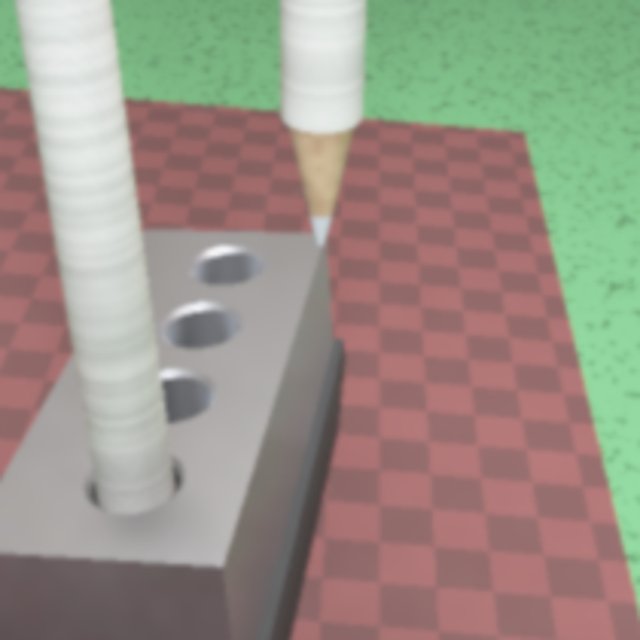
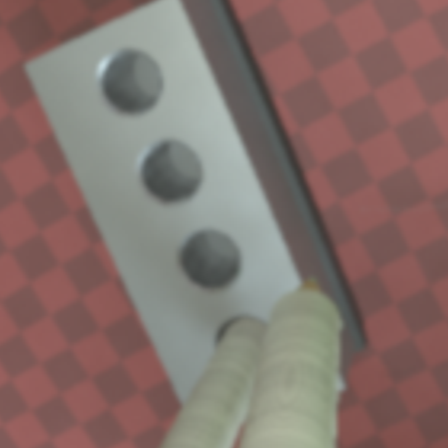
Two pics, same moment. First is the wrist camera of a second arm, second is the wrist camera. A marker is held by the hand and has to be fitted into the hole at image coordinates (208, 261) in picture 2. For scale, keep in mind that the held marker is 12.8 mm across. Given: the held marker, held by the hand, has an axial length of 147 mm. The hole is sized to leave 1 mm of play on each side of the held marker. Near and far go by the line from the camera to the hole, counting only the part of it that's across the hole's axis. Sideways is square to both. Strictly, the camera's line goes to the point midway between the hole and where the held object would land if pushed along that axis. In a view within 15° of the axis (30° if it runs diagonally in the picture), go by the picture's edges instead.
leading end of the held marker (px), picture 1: [320, 243]
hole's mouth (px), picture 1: [171, 395]
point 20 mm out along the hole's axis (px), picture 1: [158, 301]
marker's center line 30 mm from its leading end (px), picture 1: [322, 76]
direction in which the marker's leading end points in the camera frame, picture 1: [-0.01, 0.88, 0.47]
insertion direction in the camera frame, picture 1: [0.05, 0.90, 0.43]
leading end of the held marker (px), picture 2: [310, 279]
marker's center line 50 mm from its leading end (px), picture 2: [295, 387]
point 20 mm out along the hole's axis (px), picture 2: [188, 288]
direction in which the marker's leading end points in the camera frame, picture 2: [0.08, -0.40, 0.91]
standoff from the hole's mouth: 34.4 mm
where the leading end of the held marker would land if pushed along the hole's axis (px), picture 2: [329, 233]
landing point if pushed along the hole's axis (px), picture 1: [332, 414]
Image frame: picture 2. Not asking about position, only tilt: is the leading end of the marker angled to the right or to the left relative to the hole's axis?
left
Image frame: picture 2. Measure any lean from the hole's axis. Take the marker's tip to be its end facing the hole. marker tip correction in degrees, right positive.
5
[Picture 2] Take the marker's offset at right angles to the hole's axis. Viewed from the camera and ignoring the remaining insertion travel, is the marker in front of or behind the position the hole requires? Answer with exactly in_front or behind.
in_front
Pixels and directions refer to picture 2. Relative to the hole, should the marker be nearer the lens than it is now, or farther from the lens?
Farther
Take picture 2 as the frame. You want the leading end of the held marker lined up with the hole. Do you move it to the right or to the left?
left
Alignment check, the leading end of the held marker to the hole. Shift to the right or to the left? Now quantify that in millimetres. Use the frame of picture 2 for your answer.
left, 21.1 mm
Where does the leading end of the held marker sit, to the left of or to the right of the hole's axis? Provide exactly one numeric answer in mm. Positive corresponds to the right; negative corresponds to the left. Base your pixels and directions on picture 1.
+28.1
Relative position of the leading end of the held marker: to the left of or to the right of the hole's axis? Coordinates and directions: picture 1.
right
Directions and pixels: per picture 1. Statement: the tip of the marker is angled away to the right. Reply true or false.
false
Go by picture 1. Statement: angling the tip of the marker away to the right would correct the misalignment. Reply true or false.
true
